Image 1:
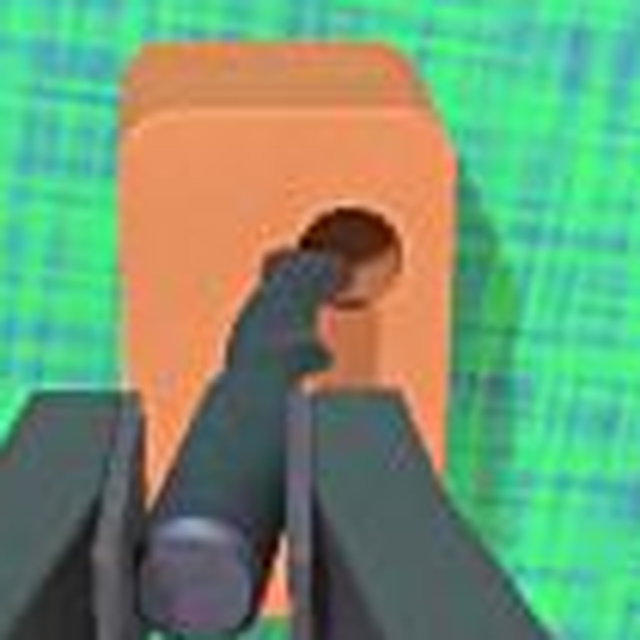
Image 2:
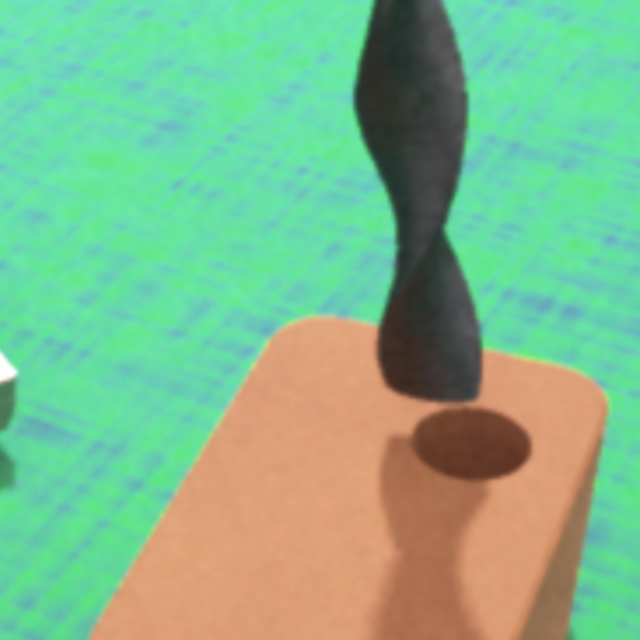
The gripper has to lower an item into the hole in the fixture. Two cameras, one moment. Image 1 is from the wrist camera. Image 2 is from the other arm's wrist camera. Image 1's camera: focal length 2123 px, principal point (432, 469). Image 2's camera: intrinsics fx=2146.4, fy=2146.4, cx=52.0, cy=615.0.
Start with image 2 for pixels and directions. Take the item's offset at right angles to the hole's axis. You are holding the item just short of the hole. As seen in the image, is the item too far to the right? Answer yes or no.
No
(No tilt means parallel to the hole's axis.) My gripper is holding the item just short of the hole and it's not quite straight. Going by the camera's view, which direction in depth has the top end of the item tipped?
Away from the camera
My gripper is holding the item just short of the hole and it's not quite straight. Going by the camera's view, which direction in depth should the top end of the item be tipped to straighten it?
Toward the camera
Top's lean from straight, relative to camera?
5° away from the camera.
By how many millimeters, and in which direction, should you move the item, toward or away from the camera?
1.3 mm toward the camera
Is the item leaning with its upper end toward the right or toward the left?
Its upper end is leaning toward the left.
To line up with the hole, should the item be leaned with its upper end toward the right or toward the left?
Its upper end should be leaned toward the right.
